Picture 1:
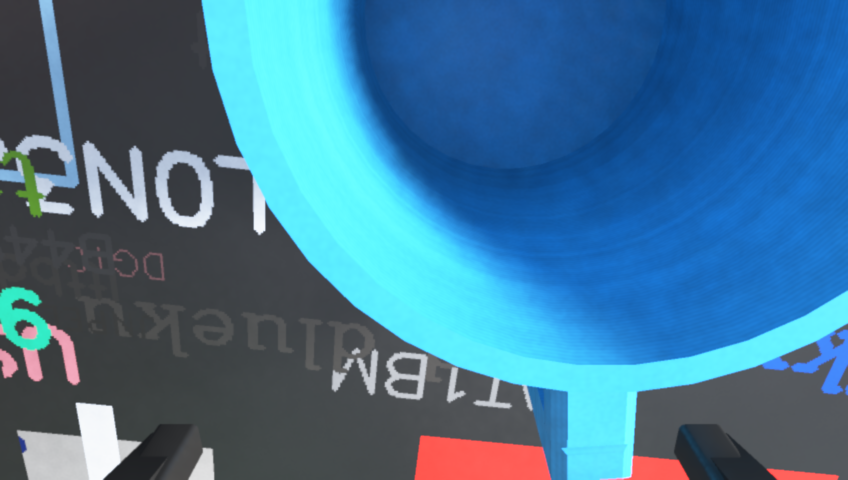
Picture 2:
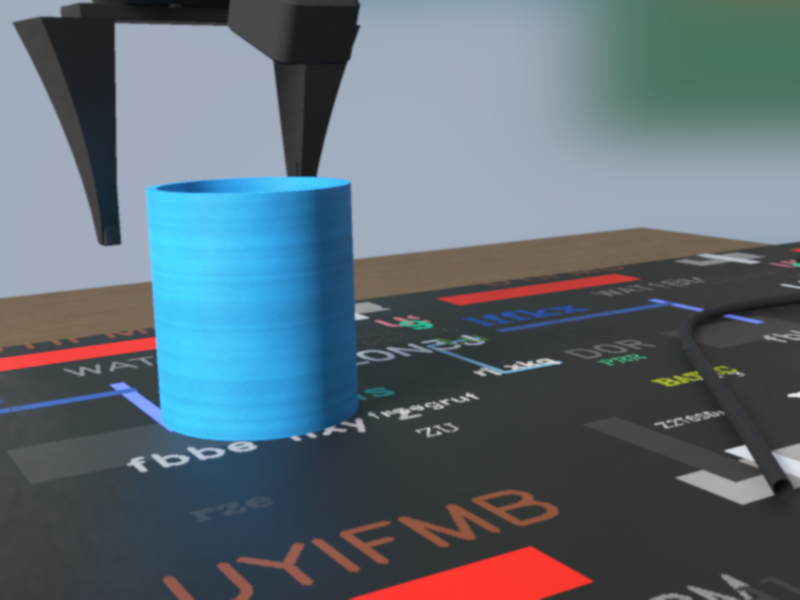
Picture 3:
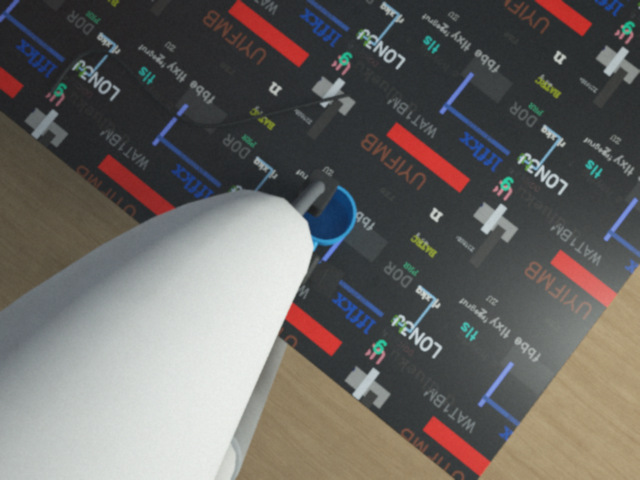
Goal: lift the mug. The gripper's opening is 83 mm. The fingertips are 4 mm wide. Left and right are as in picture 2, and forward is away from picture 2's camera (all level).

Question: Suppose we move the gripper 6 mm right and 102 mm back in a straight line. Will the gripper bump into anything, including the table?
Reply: Yes
